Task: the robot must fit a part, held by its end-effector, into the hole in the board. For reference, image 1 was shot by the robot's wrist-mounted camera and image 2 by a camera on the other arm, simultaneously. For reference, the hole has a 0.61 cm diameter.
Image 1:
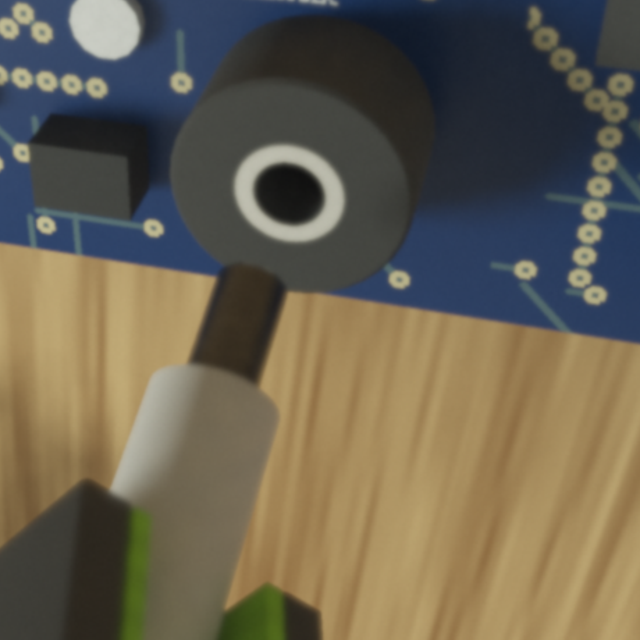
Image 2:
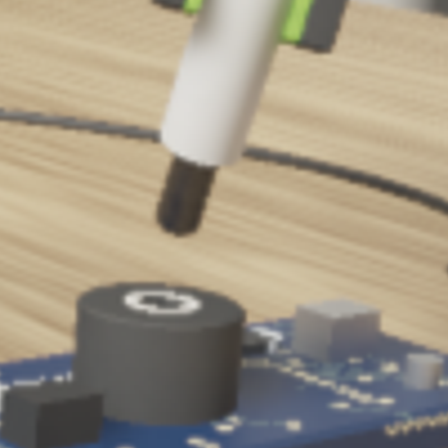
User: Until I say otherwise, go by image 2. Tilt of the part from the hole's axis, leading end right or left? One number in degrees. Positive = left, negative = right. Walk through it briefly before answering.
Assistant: Leading end at (174, 228)
20 mm back along its center line: (223, 72)
If it were straight, that would be at (188, 53)
The difference has a component of 36.0 px right
At about 9.02 px/mm, that's 36.0 / 9.02 = 4.0 mm
Its rear end leans asin(4.0 / 20) = 12° that way, so its leading end points left
=> 12

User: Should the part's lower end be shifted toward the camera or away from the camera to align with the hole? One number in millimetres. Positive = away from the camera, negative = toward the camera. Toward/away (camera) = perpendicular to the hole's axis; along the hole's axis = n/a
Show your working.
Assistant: Image 2: leading end at (174, 228), hole at (161, 302)
Image 1: leading end at (254, 277), hole at (289, 194)
Let g be the gap along the axis, d the offset away from image 2's camera, and s the offset to the right in image 2
s ≈ 0.8 mm
In image 2 it looks 8.6 mm out along the axis: 0.97 g + 0.25 d = 8.6
In image 1 it looks 6.7 mm out along the axis: 0.56 g - 0.75 d + 0.34 s = 6.7
Solving: g = 9.3 mm, d = -1.6 mm
=> 1.6

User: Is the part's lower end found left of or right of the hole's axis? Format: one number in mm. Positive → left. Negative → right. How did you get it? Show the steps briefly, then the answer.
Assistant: Leading end at (174, 228), hole at (161, 302)
Gap along the axis ≈ 9.3 mm
Pushed straight in, it lands at (168, 306)
Its miss has a component of 6.8 px right
Scale that way ≈ 8.51 px/mm
Offset = 6.8 / 8.51 = 0.8 mm
=> -0.8

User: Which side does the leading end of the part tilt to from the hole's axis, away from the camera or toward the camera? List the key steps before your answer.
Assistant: If it were straight, the part would be seen about 78° from end-on
It's seen about 63° from end-on
Its rear end leans 78 - 63 = 15° toward the camera, so its leading end points away from the camera
=> away

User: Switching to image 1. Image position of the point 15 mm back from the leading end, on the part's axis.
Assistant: (198, 451)

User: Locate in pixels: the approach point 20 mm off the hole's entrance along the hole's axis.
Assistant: (223, 348)

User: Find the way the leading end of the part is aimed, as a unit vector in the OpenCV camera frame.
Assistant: [0.27, -0.81, 0.51]

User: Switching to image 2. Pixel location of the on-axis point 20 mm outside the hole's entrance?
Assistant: (175, 132)

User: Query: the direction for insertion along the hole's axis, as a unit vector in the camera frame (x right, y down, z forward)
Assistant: [-0.07, 0.94, 0.34]

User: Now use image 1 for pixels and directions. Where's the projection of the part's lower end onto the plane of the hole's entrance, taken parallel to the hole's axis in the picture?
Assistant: (282, 211)
